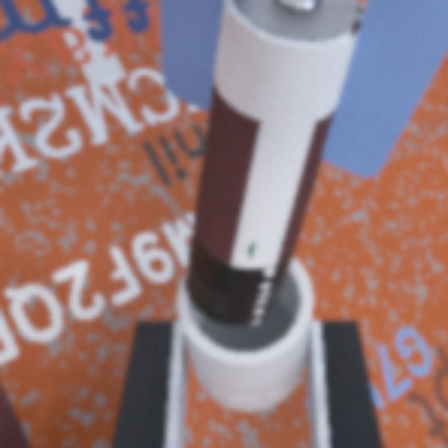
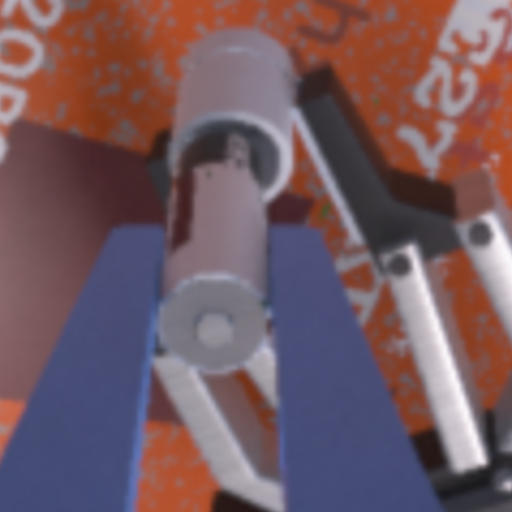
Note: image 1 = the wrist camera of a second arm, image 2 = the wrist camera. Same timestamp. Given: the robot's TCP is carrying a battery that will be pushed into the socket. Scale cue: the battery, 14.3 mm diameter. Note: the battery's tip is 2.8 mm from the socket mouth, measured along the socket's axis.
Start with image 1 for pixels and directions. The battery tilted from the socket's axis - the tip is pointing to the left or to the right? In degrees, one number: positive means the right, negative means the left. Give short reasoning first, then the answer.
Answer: Tip at x=233, y=286
30 mm back along its center line: x=265, y=141
If it were straight, that would be at x=222, y=182
The difference has a component of 46.8 px to the right
At about 8.57 px/mm, that's 46.8 / 8.57 = 5.5 mm
Its rear end leans asin(5.5 / 30) = 11° that way, so its tip points to the left
=> -11
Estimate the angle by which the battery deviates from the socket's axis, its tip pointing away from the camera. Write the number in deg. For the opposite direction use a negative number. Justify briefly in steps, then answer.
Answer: Tip at x=233, y=286
30 mm back along its center line: x=265, y=141
If it were straight, that would be at x=222, y=182
The difference has a component of 42.9 px further from the camera
At about 7.21 px/mm, that's 42.9 / 7.21 = 6.0 mm
Its rear end leans asin(6.0 / 30) = 12° that way, so its tip points nearer to the camera
=> -12
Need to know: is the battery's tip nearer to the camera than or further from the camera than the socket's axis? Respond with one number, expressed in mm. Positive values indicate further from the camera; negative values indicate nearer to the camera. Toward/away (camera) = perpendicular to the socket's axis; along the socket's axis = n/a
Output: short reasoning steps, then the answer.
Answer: Image 1: tip at x=233, y=286, socket at x=244, y=297
Image 2: tip at x=218, y=172, socket at x=230, y=161
Let g be the gap along the axis, d the offset away from image 1's camera, and s the offset to the right in image 1
s ≈ -1.6 mm
In image 1 it looks 1.8 mm out along the axis: 0.38 g + 0.93 d + 0.02 s = 1.8
In image 2 it looks 1.9 mm out along the axis: 0.6 g - 0.65 d - 0.46 s = 1.9
Solving: g = 2.8 mm, d = 0.8 mm
=> 0.8
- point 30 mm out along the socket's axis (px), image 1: x=237, y=199
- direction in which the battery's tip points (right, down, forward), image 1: [-0.14, 0.70, 0.70]
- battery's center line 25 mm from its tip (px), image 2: x=216, y=238
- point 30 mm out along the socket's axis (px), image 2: x=218, y=286
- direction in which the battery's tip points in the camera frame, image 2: [0.00, -0.25, 0.97]
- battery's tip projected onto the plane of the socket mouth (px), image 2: x=219, y=161
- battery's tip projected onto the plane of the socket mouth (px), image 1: x=234, y=293
